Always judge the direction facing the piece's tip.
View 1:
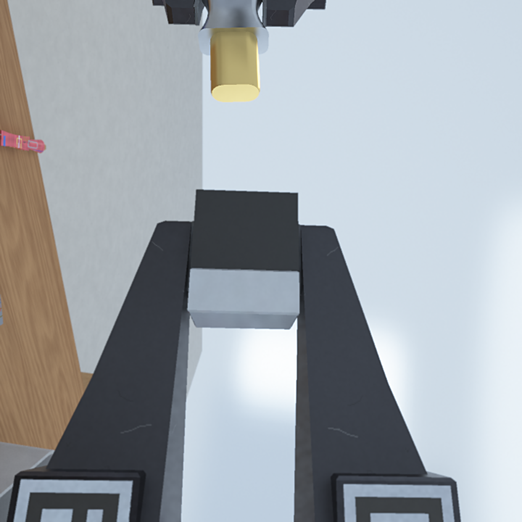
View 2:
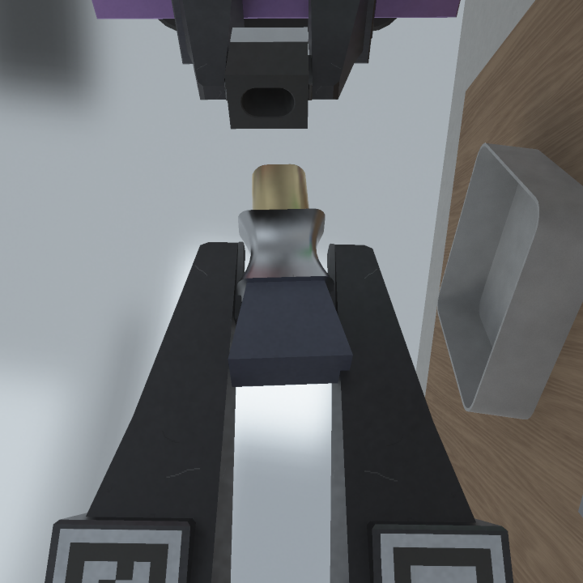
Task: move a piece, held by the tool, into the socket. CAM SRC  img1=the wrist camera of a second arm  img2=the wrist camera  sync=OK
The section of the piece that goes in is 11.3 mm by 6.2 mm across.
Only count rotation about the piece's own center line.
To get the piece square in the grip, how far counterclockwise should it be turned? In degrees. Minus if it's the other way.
0

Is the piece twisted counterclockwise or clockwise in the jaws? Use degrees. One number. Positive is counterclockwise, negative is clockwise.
0

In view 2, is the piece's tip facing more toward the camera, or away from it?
away
